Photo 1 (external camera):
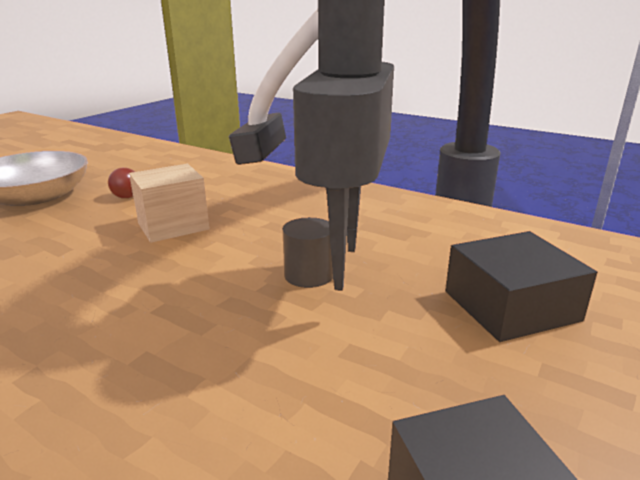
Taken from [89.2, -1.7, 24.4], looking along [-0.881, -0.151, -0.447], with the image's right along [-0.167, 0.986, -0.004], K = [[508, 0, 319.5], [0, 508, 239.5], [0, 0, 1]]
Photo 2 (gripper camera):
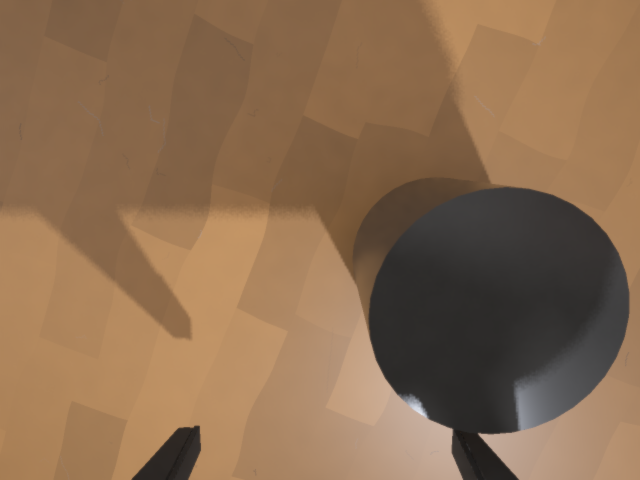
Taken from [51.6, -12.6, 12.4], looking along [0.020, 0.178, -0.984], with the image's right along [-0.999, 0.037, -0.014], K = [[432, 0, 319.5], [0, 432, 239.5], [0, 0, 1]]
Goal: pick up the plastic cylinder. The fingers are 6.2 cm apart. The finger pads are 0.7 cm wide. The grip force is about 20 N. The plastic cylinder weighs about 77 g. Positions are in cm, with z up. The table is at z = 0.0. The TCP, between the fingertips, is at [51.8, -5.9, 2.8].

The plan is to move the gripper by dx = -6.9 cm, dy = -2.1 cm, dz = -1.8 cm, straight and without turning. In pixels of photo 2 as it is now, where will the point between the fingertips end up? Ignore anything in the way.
[571, 321]

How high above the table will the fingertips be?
1.0 cm

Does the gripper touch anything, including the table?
Yes
